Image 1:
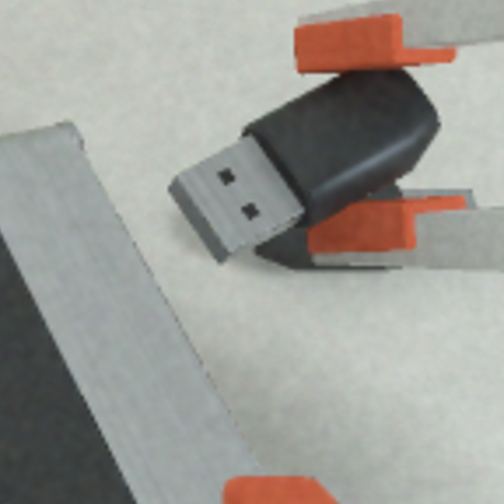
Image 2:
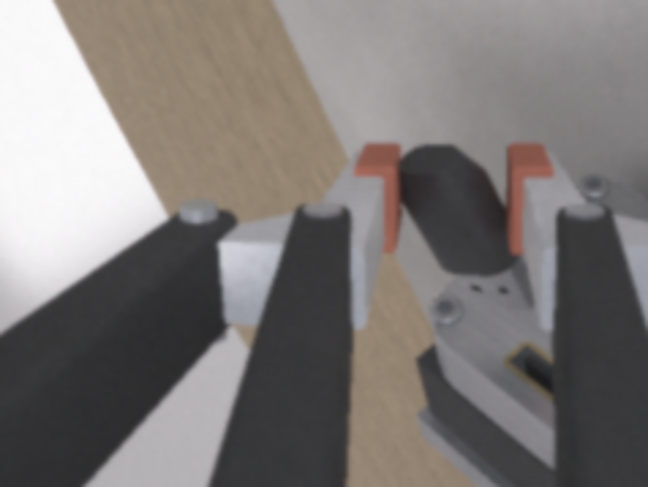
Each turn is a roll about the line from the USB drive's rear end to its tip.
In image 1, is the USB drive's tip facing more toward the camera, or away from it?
toward
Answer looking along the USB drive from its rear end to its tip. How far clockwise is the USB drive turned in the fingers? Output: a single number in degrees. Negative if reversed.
24
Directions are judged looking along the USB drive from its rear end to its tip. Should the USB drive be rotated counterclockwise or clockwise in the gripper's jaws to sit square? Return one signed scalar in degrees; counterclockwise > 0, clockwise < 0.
24
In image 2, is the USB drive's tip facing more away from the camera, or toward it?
away
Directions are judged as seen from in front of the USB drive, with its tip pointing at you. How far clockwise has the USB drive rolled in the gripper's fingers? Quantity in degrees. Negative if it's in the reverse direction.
-24
